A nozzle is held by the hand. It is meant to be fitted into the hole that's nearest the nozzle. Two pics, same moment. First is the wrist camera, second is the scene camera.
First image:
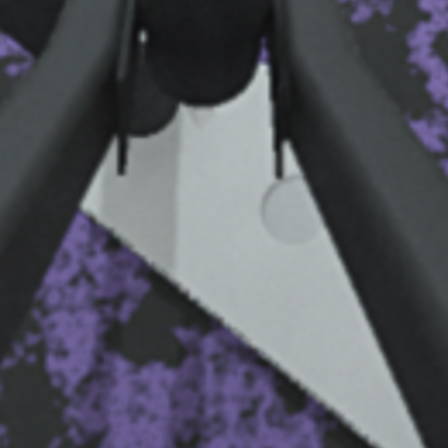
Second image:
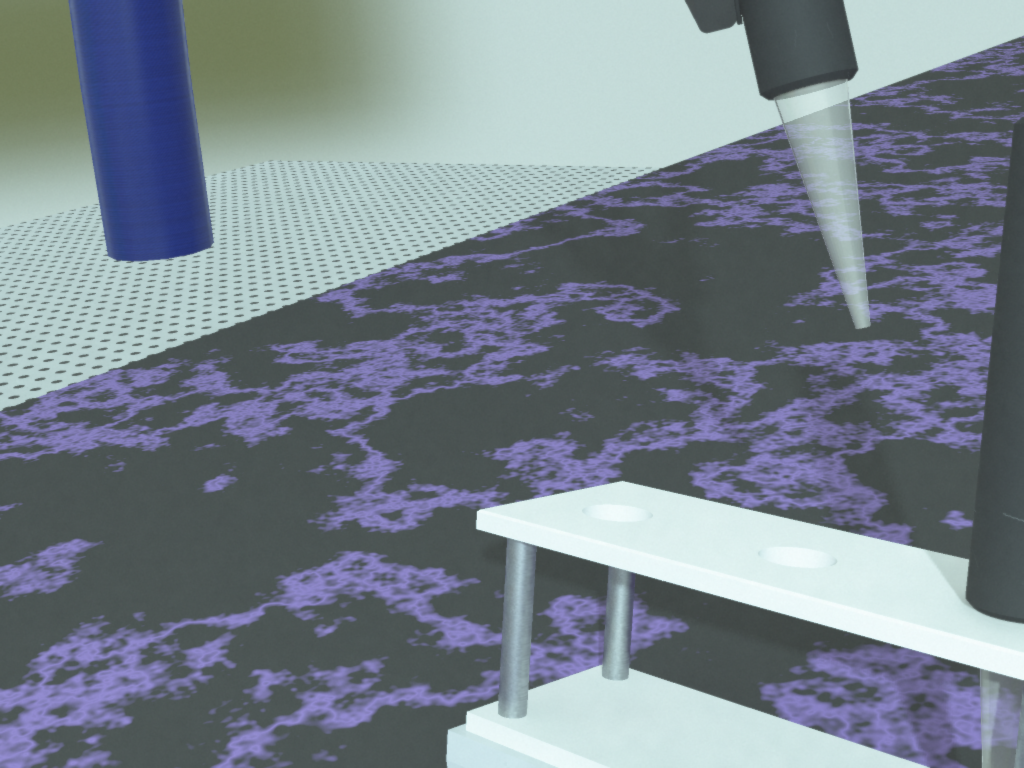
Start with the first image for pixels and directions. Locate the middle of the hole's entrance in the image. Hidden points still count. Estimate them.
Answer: [293, 209]
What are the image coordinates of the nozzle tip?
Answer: [201, 121]
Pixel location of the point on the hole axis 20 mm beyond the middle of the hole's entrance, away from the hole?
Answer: [266, 179]
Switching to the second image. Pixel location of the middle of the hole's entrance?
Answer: [797, 557]
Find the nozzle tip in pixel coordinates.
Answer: [863, 327]
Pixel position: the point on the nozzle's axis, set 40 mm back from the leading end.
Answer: [803, 58]
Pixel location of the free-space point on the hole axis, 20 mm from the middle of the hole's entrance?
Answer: [808, 429]
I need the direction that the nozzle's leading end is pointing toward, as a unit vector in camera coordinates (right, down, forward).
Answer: [0.23, 0.97, 0.06]
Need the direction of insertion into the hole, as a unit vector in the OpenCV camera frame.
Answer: [-0.05, 0.99, 0.15]
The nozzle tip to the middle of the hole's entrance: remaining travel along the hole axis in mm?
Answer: 36.4 mm
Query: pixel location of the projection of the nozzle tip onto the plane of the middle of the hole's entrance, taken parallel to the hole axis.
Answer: [841, 568]
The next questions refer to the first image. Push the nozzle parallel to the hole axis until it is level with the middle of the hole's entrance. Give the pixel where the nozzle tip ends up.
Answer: [260, 182]
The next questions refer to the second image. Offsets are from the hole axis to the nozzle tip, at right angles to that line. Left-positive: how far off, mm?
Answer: -6.7 mm
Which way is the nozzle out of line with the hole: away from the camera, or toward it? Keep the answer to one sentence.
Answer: It is out of line toward the camera.
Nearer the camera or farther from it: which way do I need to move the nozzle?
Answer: Farther from it.
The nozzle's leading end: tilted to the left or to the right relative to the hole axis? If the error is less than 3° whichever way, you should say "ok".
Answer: right
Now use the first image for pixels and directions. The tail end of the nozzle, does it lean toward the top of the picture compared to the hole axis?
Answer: no
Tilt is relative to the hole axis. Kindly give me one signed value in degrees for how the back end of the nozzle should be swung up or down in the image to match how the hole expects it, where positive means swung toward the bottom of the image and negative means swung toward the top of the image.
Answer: -4°
